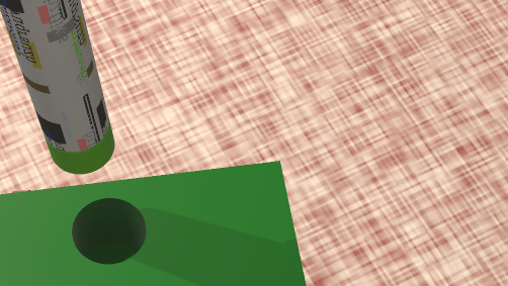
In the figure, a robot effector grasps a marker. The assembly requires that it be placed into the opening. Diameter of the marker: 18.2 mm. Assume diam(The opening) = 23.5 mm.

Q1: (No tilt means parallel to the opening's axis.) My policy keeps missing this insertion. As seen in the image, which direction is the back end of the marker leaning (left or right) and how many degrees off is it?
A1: Left, 4 degrees

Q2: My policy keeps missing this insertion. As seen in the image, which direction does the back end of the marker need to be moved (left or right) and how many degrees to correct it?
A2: Right, 4 degrees

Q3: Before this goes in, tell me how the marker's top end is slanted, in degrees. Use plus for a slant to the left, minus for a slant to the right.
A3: +4°

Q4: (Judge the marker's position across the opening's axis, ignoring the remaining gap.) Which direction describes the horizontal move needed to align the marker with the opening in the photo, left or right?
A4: Right

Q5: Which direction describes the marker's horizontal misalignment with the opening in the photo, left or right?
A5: Left

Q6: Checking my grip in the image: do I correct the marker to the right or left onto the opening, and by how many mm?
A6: Right, 4.4 mm

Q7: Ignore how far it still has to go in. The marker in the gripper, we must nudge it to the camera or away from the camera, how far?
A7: To the camera, 4.3 mm.

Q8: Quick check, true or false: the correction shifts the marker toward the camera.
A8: True
